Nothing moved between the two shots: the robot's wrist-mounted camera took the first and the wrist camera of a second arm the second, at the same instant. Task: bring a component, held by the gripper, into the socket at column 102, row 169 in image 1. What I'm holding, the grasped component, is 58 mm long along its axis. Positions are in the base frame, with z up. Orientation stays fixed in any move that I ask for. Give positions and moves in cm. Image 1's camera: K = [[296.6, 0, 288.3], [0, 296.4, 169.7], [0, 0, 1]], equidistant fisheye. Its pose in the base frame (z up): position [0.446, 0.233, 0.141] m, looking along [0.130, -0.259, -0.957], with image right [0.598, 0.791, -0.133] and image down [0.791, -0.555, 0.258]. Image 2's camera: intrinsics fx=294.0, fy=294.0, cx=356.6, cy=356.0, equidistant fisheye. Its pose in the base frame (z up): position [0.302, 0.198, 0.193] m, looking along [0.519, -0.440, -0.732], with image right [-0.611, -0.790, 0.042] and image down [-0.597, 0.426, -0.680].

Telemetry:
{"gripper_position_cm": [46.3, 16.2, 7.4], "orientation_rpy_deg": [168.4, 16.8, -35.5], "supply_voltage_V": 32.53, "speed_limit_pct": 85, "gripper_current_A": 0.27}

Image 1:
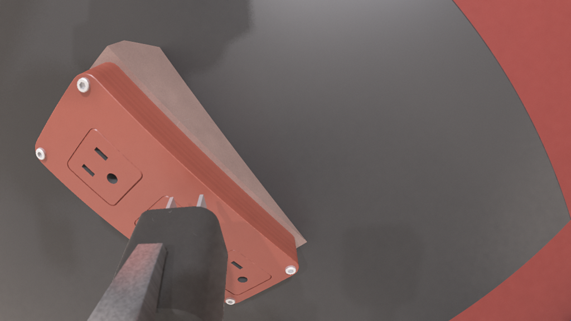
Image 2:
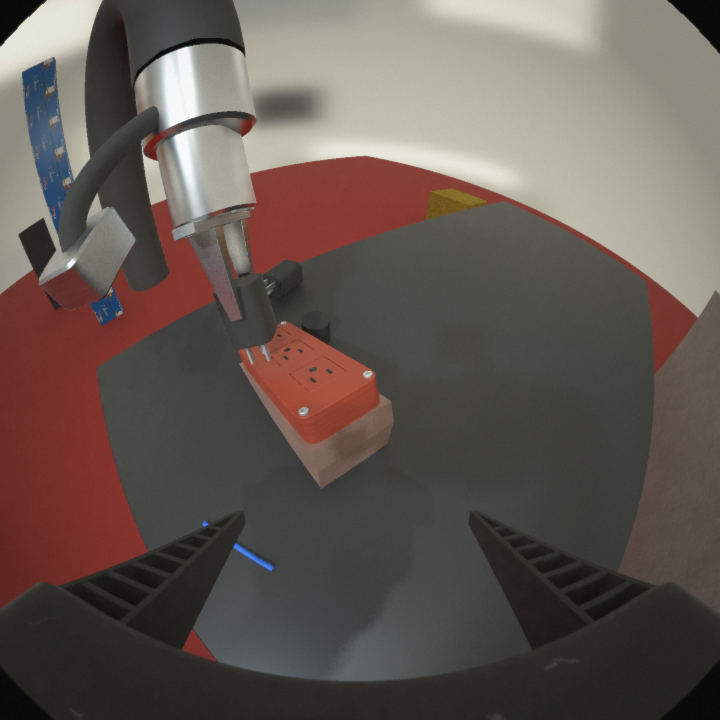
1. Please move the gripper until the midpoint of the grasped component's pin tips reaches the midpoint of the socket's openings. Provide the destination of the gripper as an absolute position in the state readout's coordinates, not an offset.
[42.4, 13.9, 7.9]

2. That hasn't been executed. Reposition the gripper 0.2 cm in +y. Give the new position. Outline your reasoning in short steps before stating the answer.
Now at [46.3, 16.2, 7.4]
Move by [0.0, 0.2, 0.0]
x: 46.3 + 0.0 = 46.3
y: 16.2 + 0.2 = 16.4
z: 7.4 + 0.0 = 7.4
Answer: [46.3, 16.4, 7.4]
